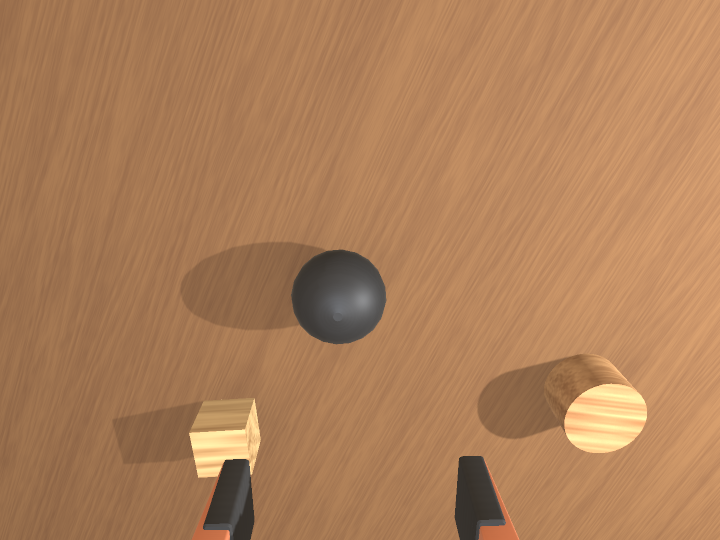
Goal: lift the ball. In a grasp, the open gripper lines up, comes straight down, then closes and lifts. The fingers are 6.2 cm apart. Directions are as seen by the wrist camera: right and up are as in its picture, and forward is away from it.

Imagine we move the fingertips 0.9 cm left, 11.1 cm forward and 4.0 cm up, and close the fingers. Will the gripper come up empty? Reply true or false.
true

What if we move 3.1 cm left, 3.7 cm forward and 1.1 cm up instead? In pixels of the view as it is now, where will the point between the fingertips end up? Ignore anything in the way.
(272, 417)

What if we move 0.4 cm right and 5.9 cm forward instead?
(365, 430)

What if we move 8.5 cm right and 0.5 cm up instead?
(634, 472)

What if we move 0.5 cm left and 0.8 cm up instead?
(339, 461)
